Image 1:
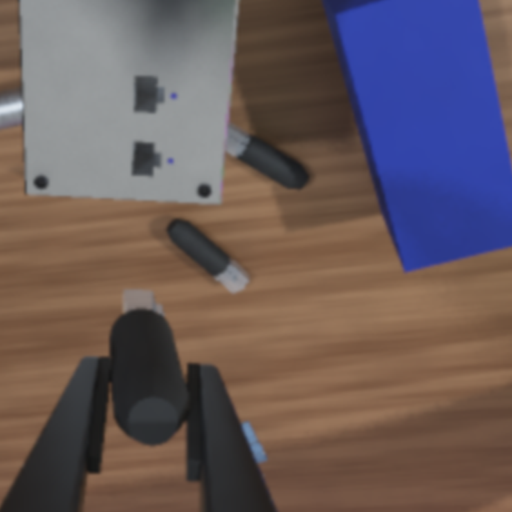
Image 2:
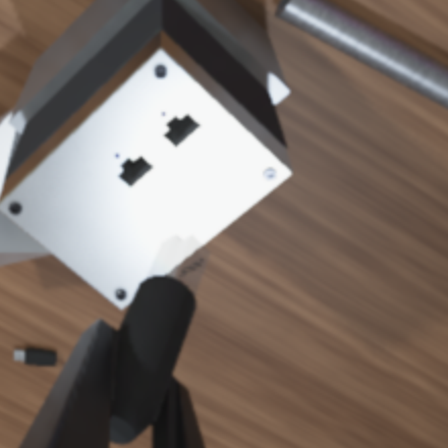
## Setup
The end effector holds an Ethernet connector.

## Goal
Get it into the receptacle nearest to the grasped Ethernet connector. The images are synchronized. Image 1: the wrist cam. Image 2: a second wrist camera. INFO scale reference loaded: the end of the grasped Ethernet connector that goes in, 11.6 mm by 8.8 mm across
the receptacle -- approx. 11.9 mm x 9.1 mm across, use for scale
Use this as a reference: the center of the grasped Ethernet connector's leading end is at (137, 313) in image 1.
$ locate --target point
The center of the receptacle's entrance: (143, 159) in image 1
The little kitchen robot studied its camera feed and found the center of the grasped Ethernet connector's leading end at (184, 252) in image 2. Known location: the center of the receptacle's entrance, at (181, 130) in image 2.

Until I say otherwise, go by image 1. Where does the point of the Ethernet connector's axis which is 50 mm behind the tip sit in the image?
(152, 418)
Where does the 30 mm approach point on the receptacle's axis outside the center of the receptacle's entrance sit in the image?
(138, 209)
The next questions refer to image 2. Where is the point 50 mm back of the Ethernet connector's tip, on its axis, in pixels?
(115, 424)
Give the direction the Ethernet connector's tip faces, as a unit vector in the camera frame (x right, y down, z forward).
[0.35, -0.55, 0.76]
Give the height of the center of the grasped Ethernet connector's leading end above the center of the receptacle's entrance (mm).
73.8 mm
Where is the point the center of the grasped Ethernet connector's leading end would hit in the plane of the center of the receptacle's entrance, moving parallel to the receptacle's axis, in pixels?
(180, 124)
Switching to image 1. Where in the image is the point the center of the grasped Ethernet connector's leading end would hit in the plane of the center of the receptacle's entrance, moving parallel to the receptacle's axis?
(149, 163)
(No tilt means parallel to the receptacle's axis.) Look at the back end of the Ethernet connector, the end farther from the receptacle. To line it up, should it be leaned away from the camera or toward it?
Away
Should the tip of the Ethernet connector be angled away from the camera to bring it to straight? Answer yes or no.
no
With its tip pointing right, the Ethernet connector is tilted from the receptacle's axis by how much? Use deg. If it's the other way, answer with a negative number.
-4
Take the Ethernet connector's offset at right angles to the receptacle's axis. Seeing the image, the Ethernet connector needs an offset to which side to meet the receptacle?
The left
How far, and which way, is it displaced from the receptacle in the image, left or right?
2.0 mm right
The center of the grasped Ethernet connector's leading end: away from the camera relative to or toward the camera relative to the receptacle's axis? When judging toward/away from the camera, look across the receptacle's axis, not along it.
Away
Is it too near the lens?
No
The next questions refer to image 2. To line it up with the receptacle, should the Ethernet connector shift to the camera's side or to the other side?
the other side
